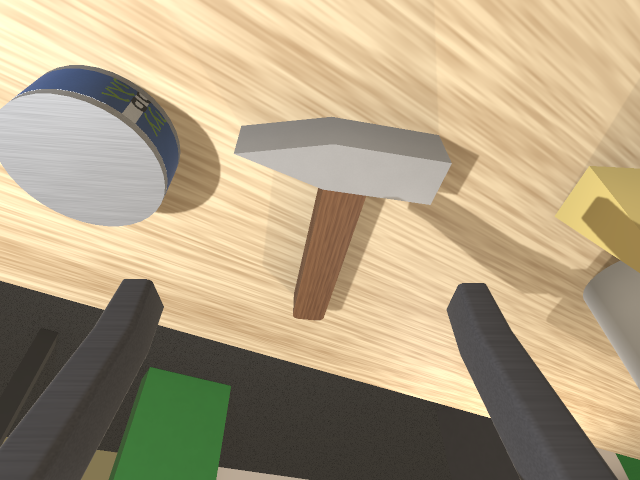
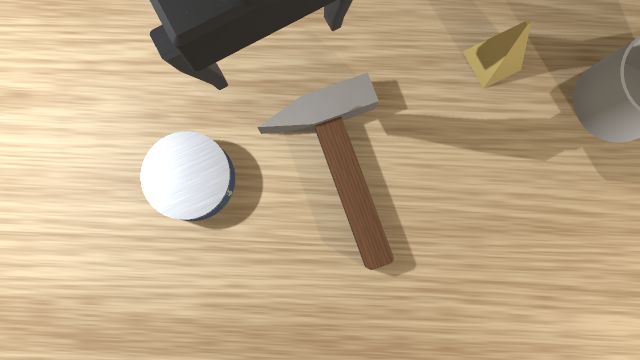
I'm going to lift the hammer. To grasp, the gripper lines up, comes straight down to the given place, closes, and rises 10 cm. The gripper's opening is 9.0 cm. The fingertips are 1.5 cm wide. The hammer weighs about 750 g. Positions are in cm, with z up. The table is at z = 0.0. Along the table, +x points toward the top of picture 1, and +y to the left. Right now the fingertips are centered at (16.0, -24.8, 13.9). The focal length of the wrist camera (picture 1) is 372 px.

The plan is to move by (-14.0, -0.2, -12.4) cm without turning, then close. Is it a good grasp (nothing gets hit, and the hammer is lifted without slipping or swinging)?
No.
